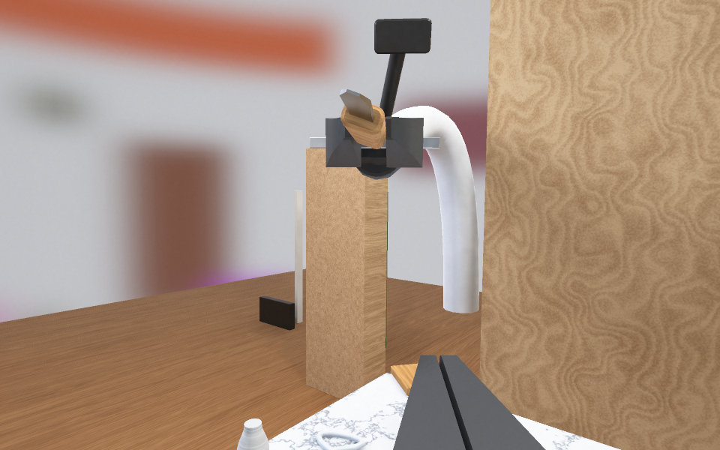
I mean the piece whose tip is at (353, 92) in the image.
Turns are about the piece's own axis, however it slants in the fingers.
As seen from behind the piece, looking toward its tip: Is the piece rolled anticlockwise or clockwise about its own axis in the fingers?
Anticlockwise
